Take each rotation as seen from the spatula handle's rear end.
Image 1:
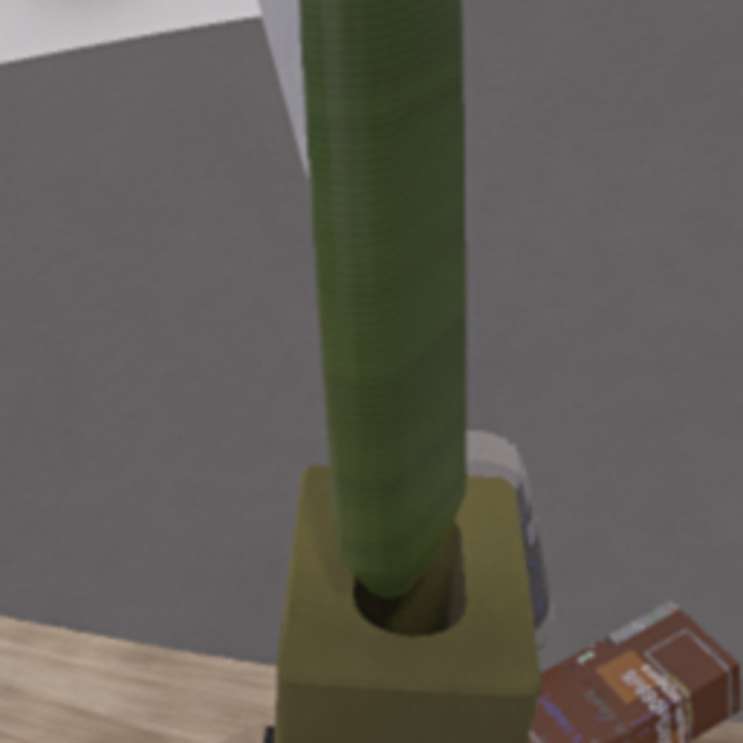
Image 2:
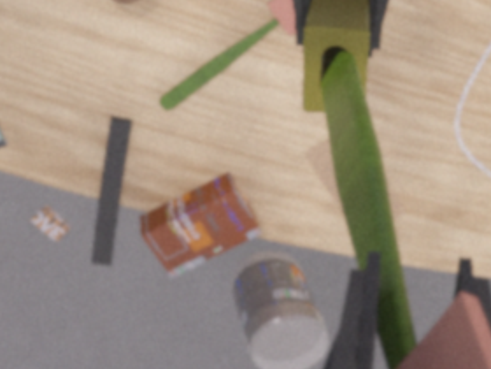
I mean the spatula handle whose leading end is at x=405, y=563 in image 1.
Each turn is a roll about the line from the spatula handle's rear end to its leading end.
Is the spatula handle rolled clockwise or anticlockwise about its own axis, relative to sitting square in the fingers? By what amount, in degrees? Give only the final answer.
28° clockwise
